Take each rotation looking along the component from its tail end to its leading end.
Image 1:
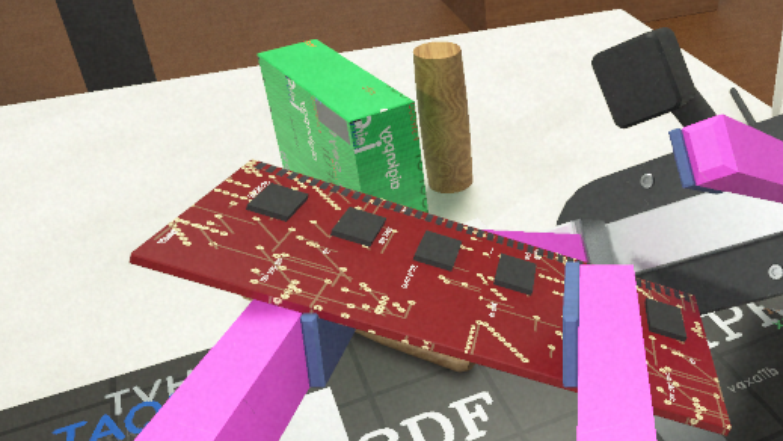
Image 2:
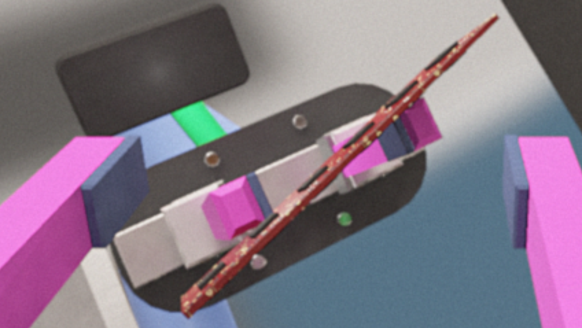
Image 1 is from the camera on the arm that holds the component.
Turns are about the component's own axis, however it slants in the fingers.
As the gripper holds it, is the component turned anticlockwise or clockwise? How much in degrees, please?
18.7 degrees clockwise
